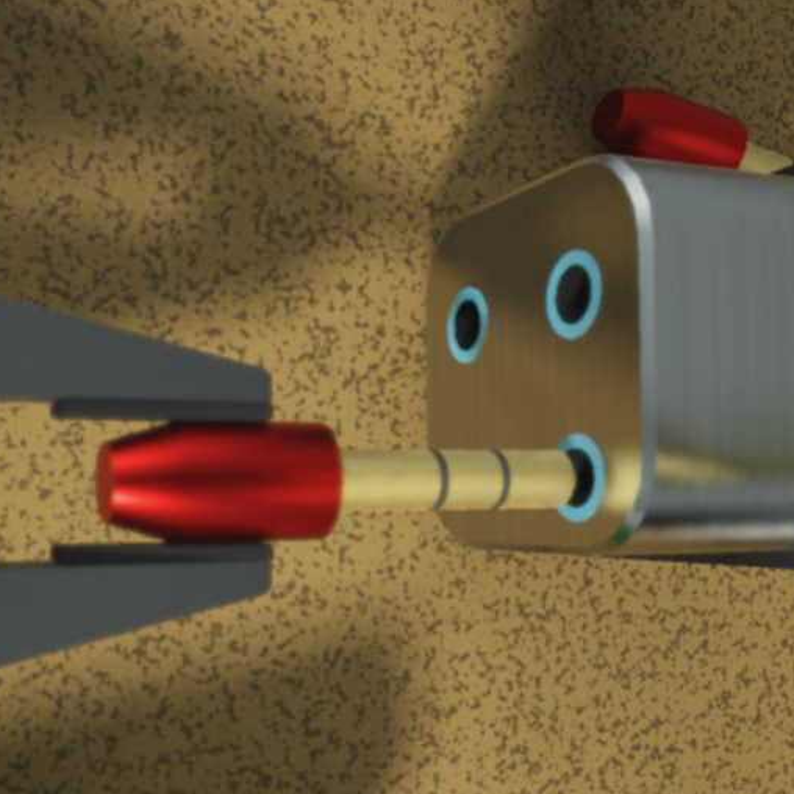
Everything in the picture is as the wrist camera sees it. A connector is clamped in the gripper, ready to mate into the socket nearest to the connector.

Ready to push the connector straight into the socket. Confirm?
Yes. It's lined up and straight, so slide it straight in.
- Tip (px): (563, 478)
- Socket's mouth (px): (576, 477)
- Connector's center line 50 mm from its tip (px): (127, 482)
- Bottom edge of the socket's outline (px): (576, 508)
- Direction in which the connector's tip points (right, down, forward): [0.93, -0.01, 0.36]
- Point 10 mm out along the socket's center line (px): (499, 477)
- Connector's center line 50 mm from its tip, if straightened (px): (126, 479)
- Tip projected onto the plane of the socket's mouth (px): (576, 478)
